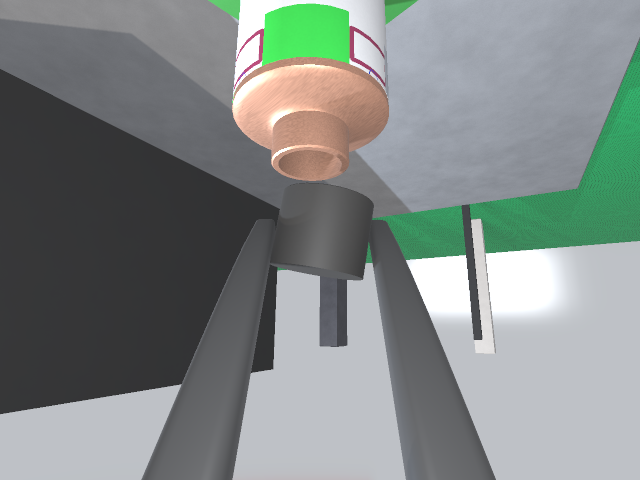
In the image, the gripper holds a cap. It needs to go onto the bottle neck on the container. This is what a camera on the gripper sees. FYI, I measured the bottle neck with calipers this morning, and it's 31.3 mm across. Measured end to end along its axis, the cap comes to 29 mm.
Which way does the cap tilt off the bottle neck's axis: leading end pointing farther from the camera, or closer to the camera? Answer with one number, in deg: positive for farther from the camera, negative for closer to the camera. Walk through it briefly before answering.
If it were straight, the cap would be seen about 69° from end-on
It's seen about 73° from end-on
Its back end leans 73 - 69 = 4° farther from the camera, so its leading end points closer to the camera
Answer: -4

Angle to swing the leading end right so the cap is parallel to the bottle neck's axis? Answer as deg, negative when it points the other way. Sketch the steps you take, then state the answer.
Leading end at (328, 199)
20 mm back along its center line: (320, 249)
If it were straight, that would be at (328, 249)
The difference has a component of 8.2 px left
At about 2.63 px/mm, that's 8.2 / 2.63 = 3.1 mm
Its back end leans asin(3.1 / 20) = 9° that way, so its leading end points right
Answer: -9

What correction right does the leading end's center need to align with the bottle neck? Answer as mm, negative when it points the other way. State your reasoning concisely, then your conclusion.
Leading end at (328, 199), bottle neck at (310, 165)
Gap along the axis ≈ 14.2 mm
Pushed straight on, it lands at (328, 166)
Its miss has a component of 18.4 px right
Scale that way ≈ 2.49 px/mm
Offset = 18.4 / 2.49 = 7.4 mm
Answer: -7.4

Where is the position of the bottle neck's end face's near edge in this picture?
(309, 147)

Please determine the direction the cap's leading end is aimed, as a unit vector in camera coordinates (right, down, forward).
[0.17, -0.97, 0.17]

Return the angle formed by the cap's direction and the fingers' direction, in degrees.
41

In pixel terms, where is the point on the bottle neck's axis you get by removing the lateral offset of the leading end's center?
(309, 198)

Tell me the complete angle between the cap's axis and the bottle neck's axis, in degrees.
10
